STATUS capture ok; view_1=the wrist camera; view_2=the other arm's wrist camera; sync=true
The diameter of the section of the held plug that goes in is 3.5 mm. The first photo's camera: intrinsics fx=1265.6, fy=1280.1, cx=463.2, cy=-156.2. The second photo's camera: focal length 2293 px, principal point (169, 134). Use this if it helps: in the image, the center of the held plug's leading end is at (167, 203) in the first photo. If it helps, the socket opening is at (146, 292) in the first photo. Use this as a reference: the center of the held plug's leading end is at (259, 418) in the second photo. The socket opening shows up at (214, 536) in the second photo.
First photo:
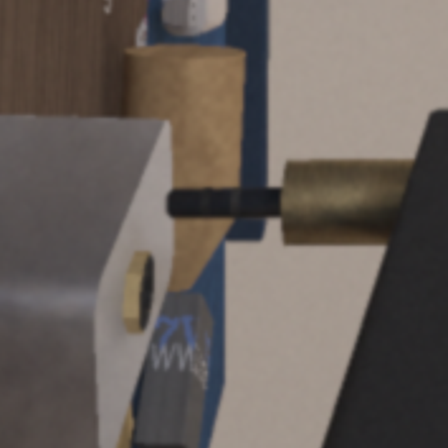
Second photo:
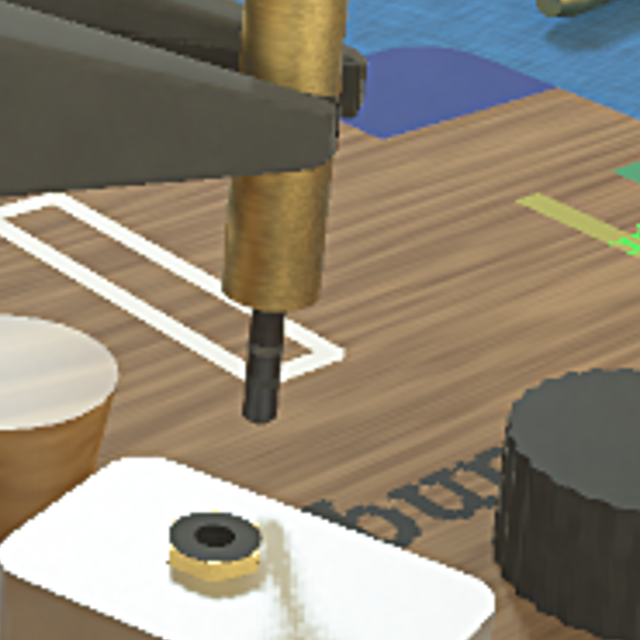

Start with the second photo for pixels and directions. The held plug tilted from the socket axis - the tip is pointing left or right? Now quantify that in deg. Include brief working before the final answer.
Tip at (259, 418)
30 mm back along its center line: (283, 138)
If it were straight, that would be at (279, 143)
The difference has a component of 3.8 px right
At about 10.52 px/mm, that's 3.8 / 10.52 = 0.4 mm
Its tail end leans asin(0.4 / 30) = 1° that way, so its tip points left
So: 1° left

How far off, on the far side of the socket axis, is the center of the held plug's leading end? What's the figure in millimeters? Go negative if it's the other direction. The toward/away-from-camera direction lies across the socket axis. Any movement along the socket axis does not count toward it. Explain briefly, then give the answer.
The second photo: tip at (259, 418), socket at (214, 536)
The first photo: tip at (167, 203), socket at (146, 292)
Let g be the gap along the axis, d the offset away from the second photo's camera, and s the offset to the right in the second photo
s ≈ 3.5 mm
In the second photo it looks 11.9 mm out along the axis: 0.84 g + 0.54 d - 0.01 s = 11.9
In the first photo it looks 1.4 mm out along the axis: 0.98 g - 0.17 d + 0.08 s = 1.4
Solving: g = 3.9 mm, d = 16.0 mm
So: 16.0

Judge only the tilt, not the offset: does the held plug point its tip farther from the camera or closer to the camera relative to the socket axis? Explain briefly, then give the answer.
If it were straight, the held plug would be seen about 61° from end-on
It's seen about 63° from end-on
Its tail end leans 63 - 61 = 2° farther from the camera, so its tip points closer to the camera
So: closer

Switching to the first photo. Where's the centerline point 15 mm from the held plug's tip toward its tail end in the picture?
(295, 202)

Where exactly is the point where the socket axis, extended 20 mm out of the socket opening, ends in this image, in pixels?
(307, 296)

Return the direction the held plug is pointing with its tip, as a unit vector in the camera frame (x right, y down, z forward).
[-1.00, 0.00, -0.01]

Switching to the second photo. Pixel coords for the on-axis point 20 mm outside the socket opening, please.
(227, 349)

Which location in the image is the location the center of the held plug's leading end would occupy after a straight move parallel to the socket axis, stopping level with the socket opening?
(256, 452)

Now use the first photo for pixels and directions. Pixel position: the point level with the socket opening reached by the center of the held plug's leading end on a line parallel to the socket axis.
(134, 202)
